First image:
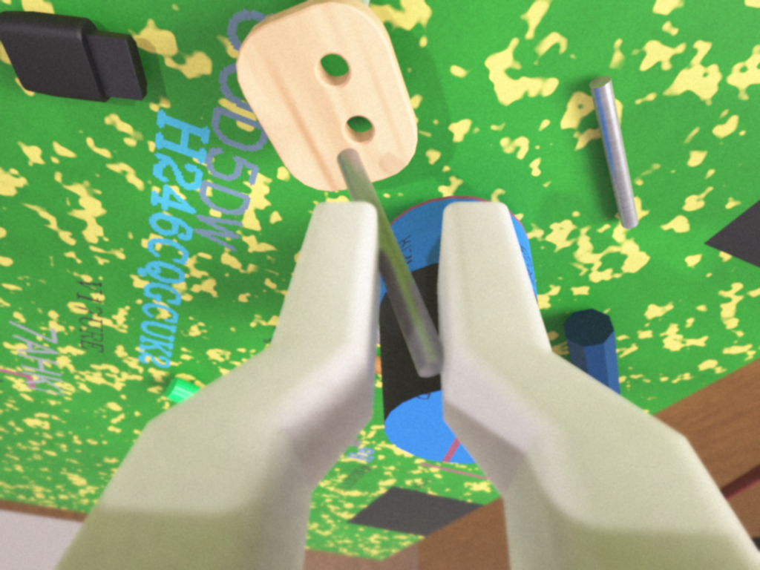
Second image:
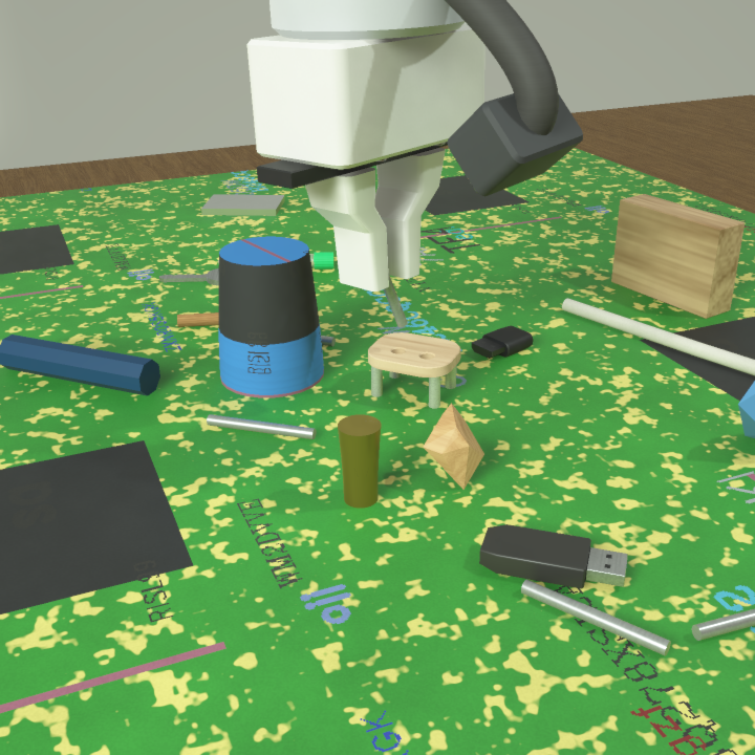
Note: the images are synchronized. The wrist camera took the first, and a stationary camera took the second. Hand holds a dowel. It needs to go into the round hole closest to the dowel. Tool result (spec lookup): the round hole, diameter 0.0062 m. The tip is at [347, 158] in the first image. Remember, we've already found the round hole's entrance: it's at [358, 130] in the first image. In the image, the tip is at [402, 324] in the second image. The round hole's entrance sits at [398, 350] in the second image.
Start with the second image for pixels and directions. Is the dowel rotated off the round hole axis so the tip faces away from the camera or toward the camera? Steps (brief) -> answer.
Tip at [402, 324]
10 mm back along its center line: [395, 305]
If it were straight, that would be at [402, 302]
The difference has a component of 1.6 px toward the camera
At about 0.89 px/mm, that's 1.6 / 0.89 = 1.8 mm
Its rear end leans asin(1.8 / 10) = 10° that way, so its tip points away from the camera
Answer: away
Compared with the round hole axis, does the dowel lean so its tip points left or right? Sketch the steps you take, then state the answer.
Tip at [402, 324]
10 mm back along its center line: [395, 305]
If it were straight, that would be at [402, 302]
The difference has a component of 7.2 px left
At about 2.36 px/mm, that's 7.2 / 2.36 = 3.1 mm
Its rear end leans asin(3.1 / 10) = 18° that way, so its tip points right
Answer: right
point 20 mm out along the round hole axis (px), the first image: [349, 187]
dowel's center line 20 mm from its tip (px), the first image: [378, 231]
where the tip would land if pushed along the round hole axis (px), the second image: [402, 350]
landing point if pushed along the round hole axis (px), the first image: [353, 124]
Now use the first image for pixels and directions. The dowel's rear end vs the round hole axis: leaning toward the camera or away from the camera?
away
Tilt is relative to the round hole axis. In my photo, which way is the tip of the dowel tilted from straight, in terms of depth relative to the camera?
Toward the camera
